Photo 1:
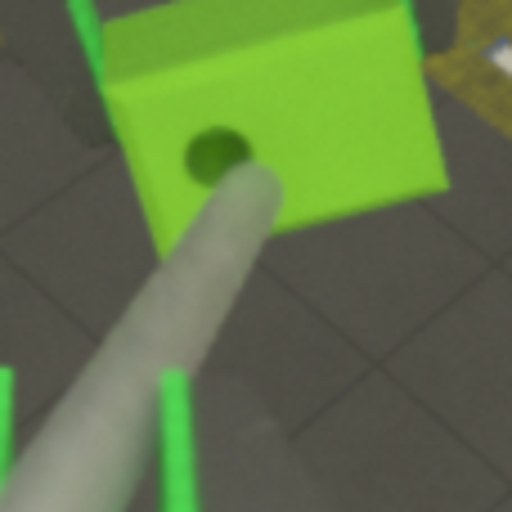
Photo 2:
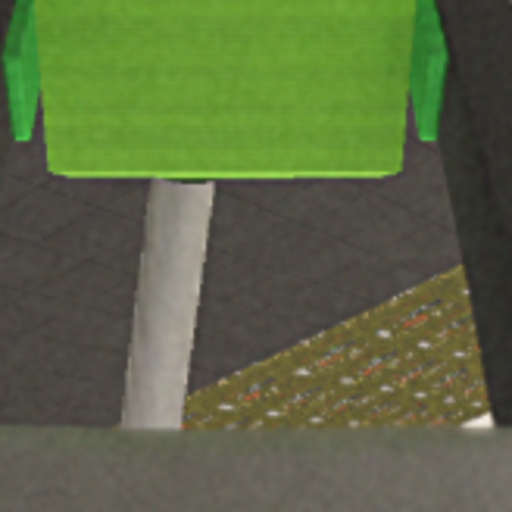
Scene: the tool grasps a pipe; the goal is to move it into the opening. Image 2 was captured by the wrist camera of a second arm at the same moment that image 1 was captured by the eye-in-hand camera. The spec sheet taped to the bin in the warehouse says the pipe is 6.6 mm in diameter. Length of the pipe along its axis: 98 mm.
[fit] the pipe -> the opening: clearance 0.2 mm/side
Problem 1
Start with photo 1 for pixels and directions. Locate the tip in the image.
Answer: [251, 194]
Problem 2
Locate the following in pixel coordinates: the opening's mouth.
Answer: [218, 160]
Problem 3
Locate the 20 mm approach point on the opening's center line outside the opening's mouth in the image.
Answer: [230, 244]
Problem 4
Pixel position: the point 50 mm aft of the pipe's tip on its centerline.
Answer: [167, 331]
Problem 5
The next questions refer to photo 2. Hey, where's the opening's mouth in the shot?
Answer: [155, 126]
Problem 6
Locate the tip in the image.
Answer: [183, 173]
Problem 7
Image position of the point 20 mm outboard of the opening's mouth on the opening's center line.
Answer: [161, 282]
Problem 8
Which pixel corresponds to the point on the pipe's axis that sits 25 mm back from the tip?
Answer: [156, 383]
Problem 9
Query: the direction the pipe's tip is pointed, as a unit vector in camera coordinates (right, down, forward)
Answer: [0.13, -0.97, -0.20]
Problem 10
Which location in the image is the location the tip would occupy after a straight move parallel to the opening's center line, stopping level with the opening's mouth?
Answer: [182, 117]
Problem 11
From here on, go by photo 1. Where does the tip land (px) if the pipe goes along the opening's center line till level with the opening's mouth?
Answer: [246, 167]
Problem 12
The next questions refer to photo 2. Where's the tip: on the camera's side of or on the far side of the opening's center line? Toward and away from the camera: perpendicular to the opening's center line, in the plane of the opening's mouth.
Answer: Far side
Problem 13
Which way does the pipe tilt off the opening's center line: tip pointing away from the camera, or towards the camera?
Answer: Away
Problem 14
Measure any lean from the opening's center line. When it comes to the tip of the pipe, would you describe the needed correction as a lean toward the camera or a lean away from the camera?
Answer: Toward
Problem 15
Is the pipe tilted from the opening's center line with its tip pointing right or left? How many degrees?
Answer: Right, 8°
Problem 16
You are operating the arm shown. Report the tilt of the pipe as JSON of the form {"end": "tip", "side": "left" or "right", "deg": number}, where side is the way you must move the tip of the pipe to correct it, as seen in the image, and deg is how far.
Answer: {"end": "tip", "side": "left", "deg": 8}
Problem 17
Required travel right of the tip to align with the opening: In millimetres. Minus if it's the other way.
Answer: -2.7
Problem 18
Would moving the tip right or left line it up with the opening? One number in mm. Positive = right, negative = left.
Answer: -2.7
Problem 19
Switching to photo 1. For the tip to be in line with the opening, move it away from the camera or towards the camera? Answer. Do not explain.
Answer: Towards
